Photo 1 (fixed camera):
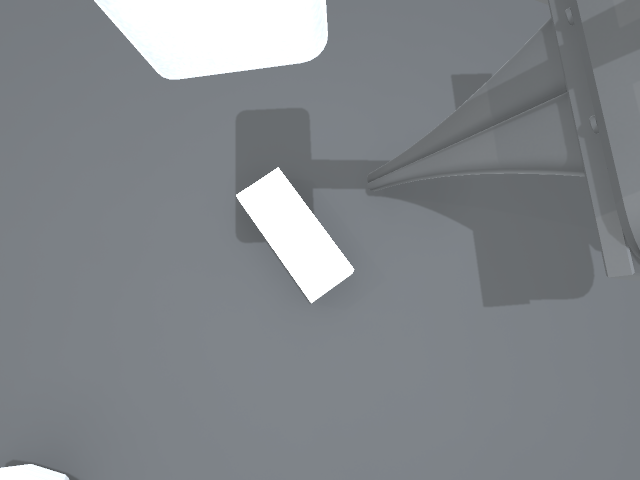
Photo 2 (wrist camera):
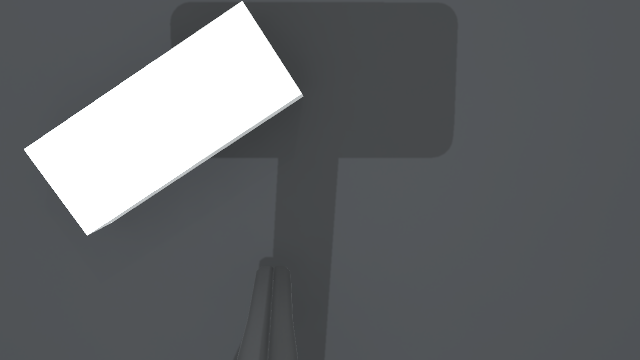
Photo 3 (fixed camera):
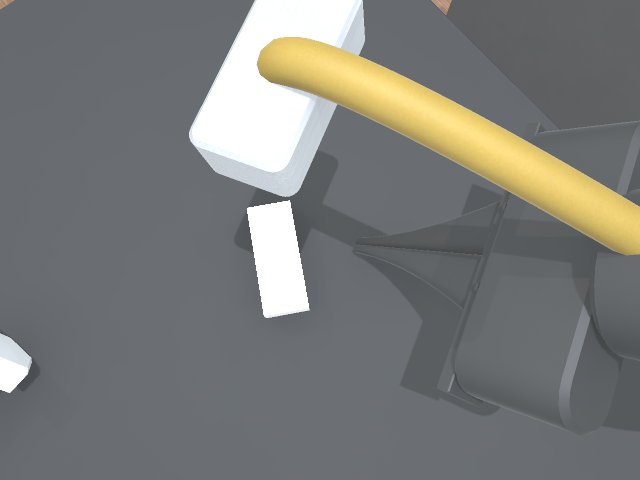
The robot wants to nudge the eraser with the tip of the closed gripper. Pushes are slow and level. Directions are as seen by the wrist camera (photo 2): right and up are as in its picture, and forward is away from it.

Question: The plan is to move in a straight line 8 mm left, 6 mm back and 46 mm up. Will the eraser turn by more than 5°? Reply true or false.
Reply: true

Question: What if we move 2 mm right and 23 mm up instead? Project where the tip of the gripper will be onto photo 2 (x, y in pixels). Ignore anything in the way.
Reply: (282, 176)

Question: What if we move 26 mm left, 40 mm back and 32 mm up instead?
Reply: (93, 122)

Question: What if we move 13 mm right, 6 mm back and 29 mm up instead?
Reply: (324, 151)

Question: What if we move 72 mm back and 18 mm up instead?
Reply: (200, 222)

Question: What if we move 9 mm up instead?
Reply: (273, 231)
